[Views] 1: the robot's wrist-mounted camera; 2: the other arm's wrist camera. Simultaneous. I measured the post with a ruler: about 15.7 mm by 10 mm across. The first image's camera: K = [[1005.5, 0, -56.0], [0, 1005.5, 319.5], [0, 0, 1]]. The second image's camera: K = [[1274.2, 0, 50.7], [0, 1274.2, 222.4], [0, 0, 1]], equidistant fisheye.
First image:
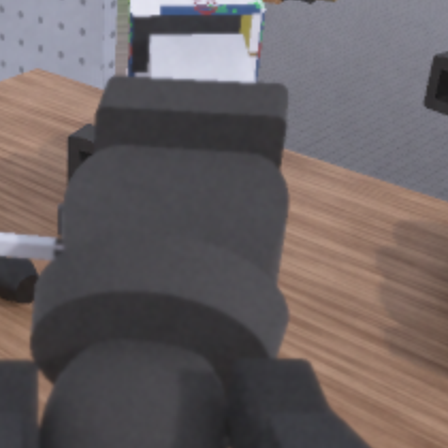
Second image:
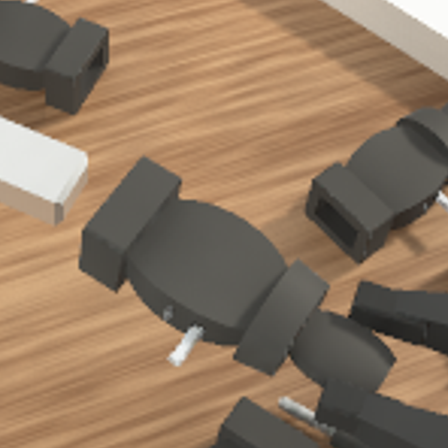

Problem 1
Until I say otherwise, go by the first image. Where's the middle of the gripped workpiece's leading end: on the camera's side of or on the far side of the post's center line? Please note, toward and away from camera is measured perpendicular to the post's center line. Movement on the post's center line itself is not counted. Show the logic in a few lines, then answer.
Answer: The first image: leading end at (191, 140), post at (202, 123)
The second image: leading end at (110, 212), post at (75, 191)
Let g be the gap along the axis, d the offset away from the first image's camera, and s the offset to the right in the first image
s ≈ -1.9 mm
In the first image it looks 2.2 mm out along the axis: 0.39 g + 0.92 d + 0.01 s = 2.2
In the second image it looks 9.1 mm out along the axis: 0.97 g + 0.24 d + 0.09 s = 9.1
Solving: g = 10.0 mm, d = -1.8 mm
So: camera's side

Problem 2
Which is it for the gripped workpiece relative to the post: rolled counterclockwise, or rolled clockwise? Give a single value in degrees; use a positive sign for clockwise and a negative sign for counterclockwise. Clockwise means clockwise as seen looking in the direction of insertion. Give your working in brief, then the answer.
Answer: Across its leading end, its midline runs from (105, 135) to (280, 146)
Matched to the post, that would run from (105, 135) to (280, 146)
So it's rolled about 0°
So: 0

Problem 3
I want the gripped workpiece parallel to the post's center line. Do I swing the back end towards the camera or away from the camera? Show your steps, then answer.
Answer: If it were straight, the gripped workpiece would be seen about 24° from end-on
It's seen about 27° from end-on
Its back end leans 27 - 24 = 3° away from the camera, so its leading end points towards the camera
So: towards

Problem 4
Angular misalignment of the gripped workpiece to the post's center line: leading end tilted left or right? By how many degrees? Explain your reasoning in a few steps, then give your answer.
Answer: Leading end at (191, 140)
50 mm back along its center line: (148, 352)
If it were straight, that would be at (211, 333)
The difference has a component of 66.0 px left
At about 9.66 px/mm, that's 66.0 / 9.66 = 6.8 mm
Its back end leans asin(6.8 / 50) = 8° that way, so its leading end points right
So: 8° right

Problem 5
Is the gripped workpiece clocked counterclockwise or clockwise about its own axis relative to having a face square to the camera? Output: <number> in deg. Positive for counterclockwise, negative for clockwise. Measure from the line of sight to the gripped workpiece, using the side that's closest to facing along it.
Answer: +6

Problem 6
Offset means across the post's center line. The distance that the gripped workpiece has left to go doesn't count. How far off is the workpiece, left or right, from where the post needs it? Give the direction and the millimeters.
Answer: 1.9 mm left
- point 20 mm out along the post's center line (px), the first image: (209, 179)
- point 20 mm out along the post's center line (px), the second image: (153, 225)
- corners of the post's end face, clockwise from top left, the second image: (88, 163), (88, 180), (63, 220), (63, 203)
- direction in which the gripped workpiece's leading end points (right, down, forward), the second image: [-0.82, -0.51, 0.27]
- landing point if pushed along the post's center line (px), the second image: (71, 195)
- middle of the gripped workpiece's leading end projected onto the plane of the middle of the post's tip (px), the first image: (188, 114)

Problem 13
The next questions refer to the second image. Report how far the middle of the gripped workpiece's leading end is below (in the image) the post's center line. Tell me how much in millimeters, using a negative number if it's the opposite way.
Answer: +1.2
